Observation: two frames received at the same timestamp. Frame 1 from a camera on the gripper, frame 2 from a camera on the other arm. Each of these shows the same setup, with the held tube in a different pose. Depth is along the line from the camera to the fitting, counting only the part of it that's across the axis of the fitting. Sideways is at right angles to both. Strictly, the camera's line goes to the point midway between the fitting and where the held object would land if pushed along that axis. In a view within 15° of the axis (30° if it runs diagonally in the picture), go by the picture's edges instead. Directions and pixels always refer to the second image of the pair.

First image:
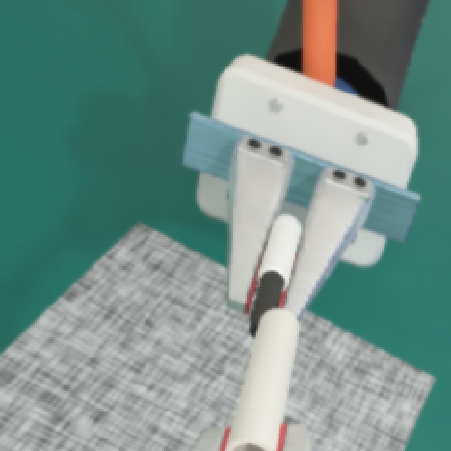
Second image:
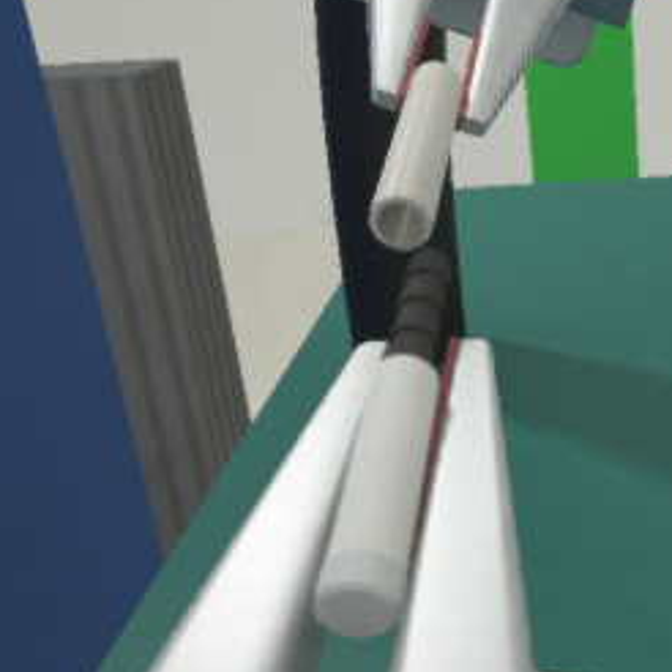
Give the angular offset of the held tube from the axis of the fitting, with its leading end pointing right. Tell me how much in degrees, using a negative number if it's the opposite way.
0
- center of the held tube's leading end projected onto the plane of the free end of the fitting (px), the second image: (397, 234)

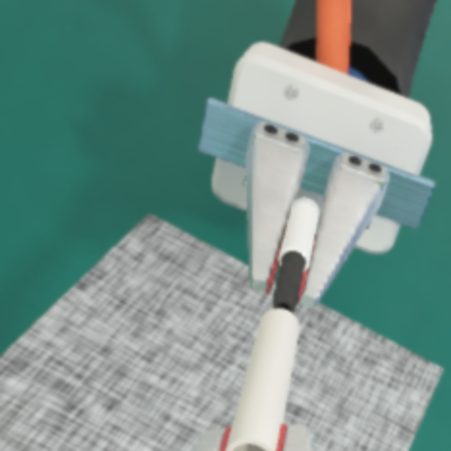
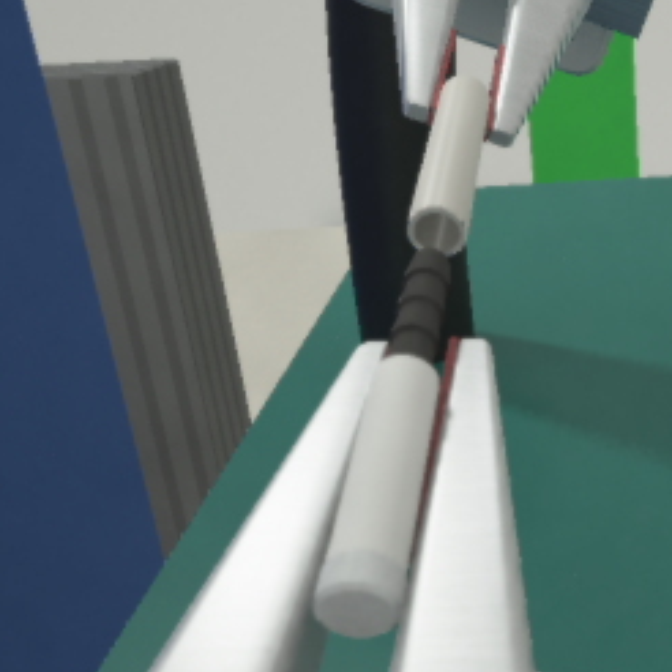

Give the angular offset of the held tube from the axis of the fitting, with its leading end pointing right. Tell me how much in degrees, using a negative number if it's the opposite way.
0
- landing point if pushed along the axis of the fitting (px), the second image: (430, 262)

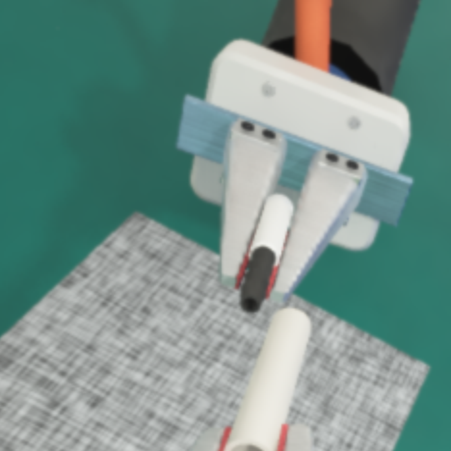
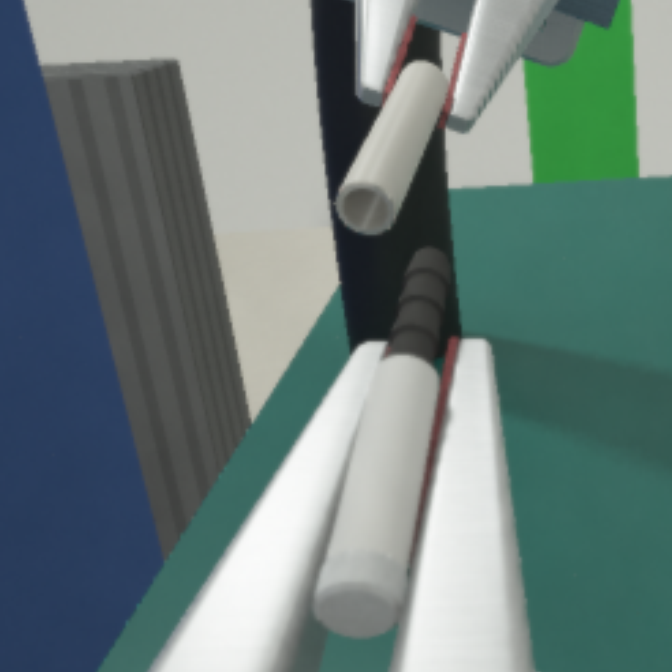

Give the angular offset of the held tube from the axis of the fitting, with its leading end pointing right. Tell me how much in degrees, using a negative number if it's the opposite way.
-4
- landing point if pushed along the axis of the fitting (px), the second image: (353, 244)

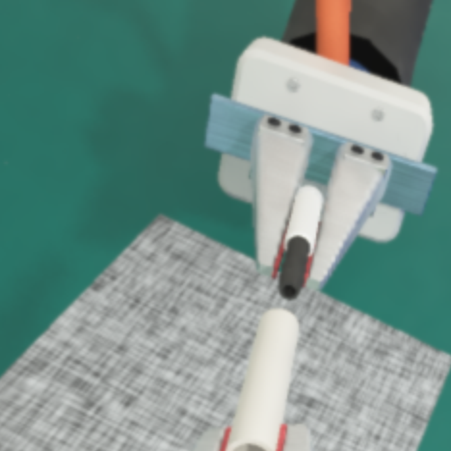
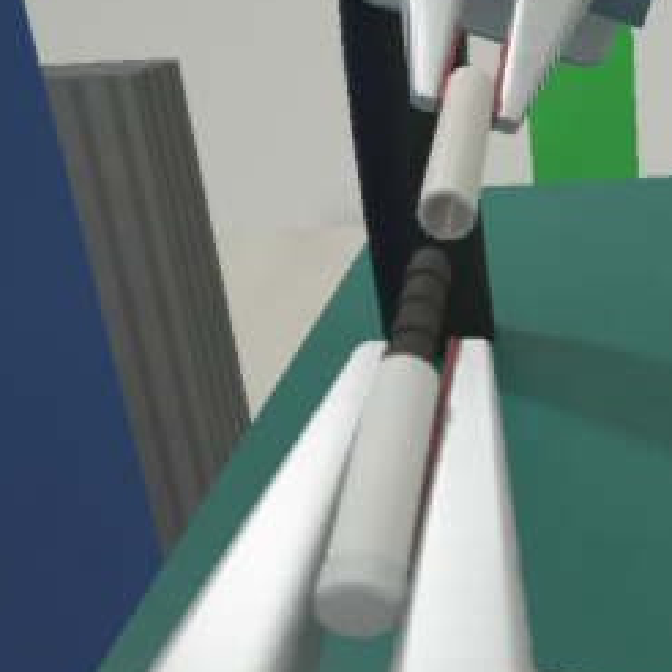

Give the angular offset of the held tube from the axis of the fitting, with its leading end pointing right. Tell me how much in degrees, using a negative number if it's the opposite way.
0
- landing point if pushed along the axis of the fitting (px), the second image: (435, 269)
